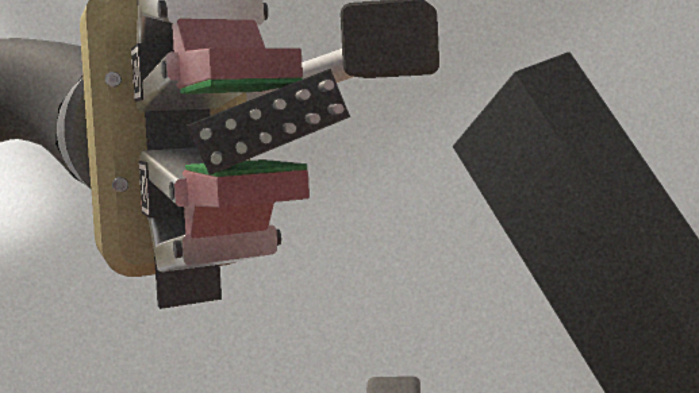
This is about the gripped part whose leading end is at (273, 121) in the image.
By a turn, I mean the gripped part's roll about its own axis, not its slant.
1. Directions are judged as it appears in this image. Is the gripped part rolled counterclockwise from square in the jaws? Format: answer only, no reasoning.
yes

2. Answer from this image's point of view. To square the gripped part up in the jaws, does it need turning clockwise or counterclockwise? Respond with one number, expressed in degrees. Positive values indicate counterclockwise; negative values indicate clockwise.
-20

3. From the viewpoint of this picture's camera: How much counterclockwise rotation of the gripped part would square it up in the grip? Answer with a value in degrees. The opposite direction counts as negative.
-20

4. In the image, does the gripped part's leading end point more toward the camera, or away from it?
toward
